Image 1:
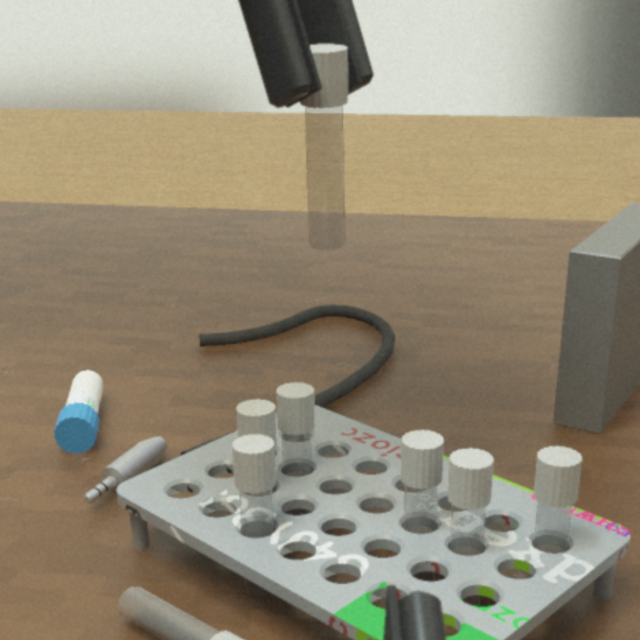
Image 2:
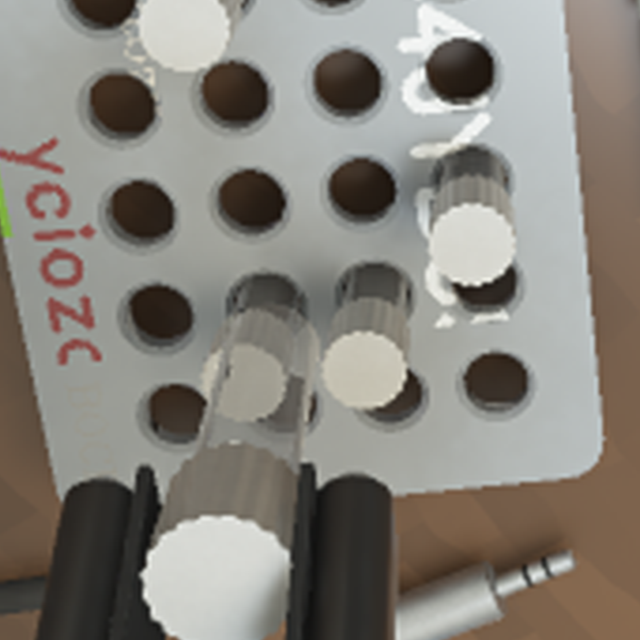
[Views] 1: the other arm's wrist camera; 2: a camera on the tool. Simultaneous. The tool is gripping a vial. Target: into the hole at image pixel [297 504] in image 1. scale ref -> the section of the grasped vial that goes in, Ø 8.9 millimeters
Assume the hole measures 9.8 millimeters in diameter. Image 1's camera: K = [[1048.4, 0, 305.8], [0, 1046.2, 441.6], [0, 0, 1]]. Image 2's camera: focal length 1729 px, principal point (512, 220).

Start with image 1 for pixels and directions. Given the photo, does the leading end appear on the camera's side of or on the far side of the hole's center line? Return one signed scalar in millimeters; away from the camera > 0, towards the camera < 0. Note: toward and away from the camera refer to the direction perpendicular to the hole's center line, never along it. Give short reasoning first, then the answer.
Image 1: leading end at (327, 245), hole at (297, 504)
Image 2: leading end at (272, 342), hole at (361, 193)
Let g be the gap along the axis, d the offset away from image 1's camera, and s the offset to the right in image 1
s ≈ 9.2 mm
In image 1 it looks 63.3 mm out along the axis: 0.86 g + 0.51 d - 0.01 s = 63.3
In image 2 it looks 15.9 mm out along the axis: 0.32 g + 0.84 d - 0.43 s = 15.9
Solving: g = 77.1 mm, d = -5.7 mm
=> -5.7
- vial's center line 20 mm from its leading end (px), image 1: (325, 163)
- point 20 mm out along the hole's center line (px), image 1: (295, 442)
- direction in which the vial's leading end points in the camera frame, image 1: [0.03, 0.87, 0.49]
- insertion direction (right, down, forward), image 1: [0.02, 0.89, 0.46]
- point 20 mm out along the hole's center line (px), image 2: (351, 242)
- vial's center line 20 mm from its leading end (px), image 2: (253, 431)
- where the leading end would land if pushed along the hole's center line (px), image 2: (336, 121)
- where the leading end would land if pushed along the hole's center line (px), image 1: (330, 515)
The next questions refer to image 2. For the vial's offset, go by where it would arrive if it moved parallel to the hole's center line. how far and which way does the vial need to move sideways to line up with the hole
5.8 mm right
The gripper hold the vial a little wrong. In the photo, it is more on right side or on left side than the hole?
Left side
